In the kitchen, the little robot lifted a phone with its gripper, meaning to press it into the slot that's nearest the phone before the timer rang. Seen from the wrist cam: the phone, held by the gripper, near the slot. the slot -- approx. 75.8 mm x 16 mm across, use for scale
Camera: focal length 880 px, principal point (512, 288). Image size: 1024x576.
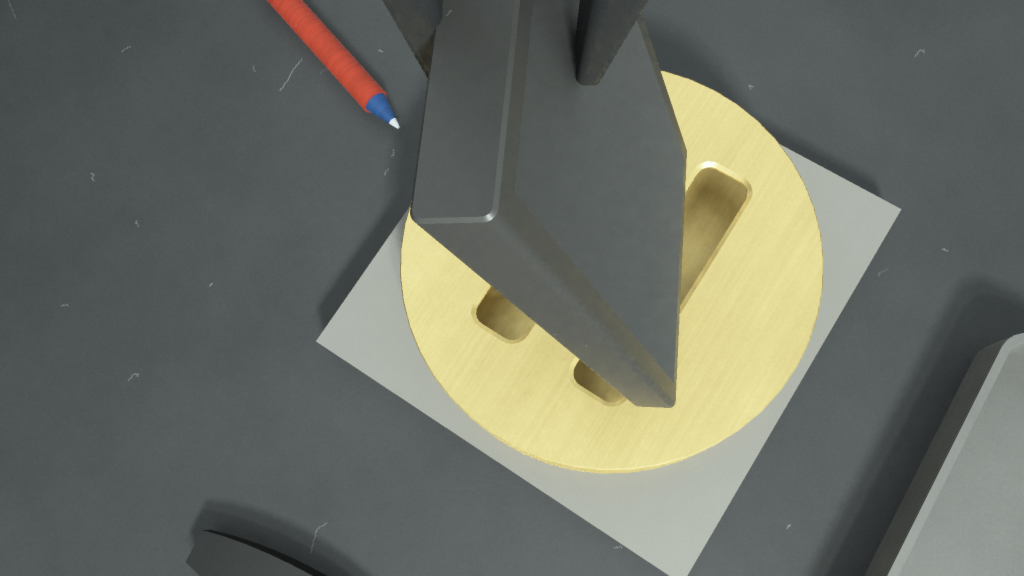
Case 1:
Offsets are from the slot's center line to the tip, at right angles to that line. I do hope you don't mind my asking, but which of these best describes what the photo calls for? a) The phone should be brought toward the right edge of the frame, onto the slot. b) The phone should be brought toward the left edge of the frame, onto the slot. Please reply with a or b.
a
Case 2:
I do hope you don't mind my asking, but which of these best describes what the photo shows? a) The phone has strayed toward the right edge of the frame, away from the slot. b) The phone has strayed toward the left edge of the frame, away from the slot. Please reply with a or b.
b
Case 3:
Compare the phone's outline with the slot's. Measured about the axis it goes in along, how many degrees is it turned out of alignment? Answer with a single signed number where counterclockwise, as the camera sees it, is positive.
+28.0 degrees
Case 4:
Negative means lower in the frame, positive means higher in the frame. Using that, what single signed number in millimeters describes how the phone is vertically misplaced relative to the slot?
-4 mm
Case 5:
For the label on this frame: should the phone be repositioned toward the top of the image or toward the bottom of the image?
Top
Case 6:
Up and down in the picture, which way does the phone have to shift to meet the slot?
Up
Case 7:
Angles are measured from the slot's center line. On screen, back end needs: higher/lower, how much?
Lower, 2.9°
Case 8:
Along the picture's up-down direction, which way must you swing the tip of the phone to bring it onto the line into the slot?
Upward
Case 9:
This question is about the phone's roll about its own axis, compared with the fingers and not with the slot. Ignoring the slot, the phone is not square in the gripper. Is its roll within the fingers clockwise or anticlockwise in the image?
Clockwise
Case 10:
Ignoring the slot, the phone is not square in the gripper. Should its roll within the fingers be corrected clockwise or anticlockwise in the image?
Anticlockwise
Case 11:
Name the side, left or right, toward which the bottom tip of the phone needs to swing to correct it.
left
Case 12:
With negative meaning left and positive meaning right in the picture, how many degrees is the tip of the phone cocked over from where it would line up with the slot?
13.9°
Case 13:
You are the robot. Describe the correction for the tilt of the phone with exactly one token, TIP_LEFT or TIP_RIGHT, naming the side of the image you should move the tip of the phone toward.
TIP_LEFT
